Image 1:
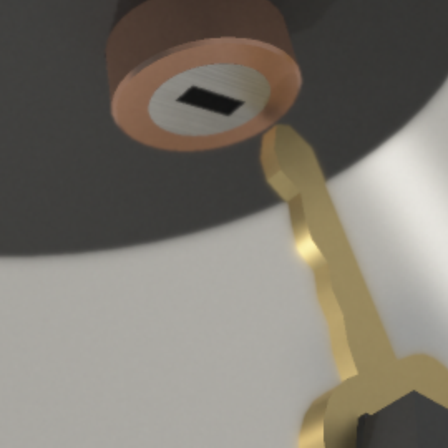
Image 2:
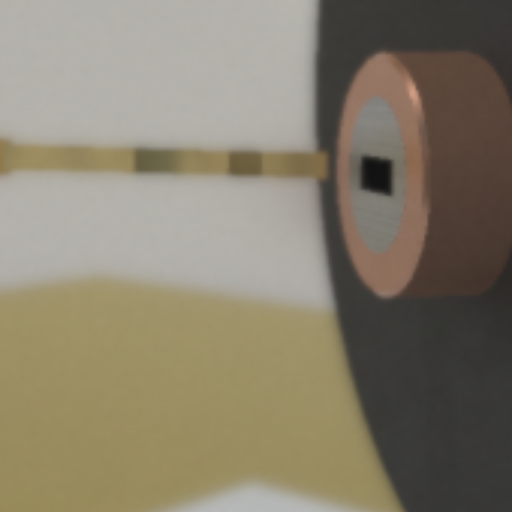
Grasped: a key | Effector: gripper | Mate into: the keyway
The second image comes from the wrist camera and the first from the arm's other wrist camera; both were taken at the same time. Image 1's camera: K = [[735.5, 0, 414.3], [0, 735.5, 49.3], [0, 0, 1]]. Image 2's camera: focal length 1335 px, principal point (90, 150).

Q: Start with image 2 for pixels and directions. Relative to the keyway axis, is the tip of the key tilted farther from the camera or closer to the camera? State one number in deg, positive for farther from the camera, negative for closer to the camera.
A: -11

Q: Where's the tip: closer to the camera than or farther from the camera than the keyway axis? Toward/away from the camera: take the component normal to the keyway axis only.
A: farther

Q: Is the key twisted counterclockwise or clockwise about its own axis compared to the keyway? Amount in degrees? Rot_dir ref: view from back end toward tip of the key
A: 3 degrees counterclockwise
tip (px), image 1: (275, 130)
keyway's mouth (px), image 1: (211, 101)
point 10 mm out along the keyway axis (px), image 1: (228, 183)
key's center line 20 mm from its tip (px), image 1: (341, 298)
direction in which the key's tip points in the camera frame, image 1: [-0.41, -0.82, 0.40]
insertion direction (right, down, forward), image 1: [-0.32, -0.76, 0.56]
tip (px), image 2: (324, 165)
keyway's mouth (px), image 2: (376, 174)
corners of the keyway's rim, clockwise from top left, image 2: (361, 154), (393, 159), (392, 197), (360, 189)
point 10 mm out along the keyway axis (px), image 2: (254, 176)
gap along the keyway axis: 1.3 mm
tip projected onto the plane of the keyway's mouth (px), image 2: (339, 165)
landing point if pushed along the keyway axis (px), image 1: (273, 121)
